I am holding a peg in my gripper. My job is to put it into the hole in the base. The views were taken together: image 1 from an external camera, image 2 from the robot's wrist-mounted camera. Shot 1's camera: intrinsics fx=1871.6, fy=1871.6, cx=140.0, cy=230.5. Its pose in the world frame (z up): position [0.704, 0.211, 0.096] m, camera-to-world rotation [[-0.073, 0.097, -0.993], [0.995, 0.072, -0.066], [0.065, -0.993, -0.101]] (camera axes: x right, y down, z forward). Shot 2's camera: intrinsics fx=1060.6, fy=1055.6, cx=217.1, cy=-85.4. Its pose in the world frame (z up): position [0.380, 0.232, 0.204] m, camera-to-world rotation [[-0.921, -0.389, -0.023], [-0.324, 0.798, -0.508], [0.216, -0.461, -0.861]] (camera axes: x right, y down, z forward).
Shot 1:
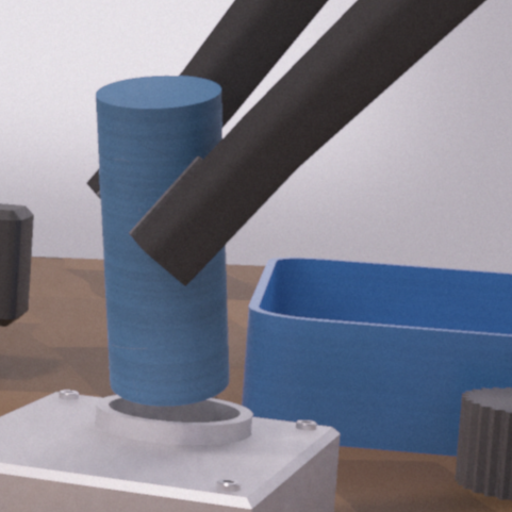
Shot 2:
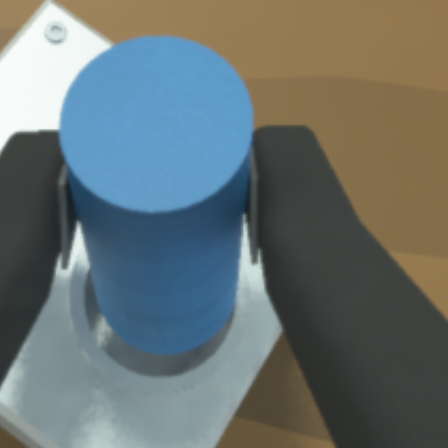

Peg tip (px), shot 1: (169, 381)
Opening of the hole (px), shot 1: (174, 408)
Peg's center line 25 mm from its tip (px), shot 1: (164, 254)
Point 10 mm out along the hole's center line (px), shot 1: (178, 355)
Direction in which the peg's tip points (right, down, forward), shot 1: [0.04, 0.94, 0.33]
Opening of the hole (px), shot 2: (161, 293)
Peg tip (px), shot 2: (167, 280)
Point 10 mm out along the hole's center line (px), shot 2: (172, 284)
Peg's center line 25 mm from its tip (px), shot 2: (163, 219)
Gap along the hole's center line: 5.2 mm
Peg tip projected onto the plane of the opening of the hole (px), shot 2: (161, 285)
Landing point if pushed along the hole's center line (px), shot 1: (167, 408)

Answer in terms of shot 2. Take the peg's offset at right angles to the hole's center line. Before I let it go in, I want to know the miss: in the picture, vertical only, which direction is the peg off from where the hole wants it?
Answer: Up

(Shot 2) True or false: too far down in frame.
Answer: False

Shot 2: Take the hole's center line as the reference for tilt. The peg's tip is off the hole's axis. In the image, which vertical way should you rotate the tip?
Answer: Up

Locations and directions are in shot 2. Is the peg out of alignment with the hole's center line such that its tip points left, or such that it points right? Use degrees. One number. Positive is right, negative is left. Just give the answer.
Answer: 11.4

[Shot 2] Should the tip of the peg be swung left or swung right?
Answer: It should be swung left.
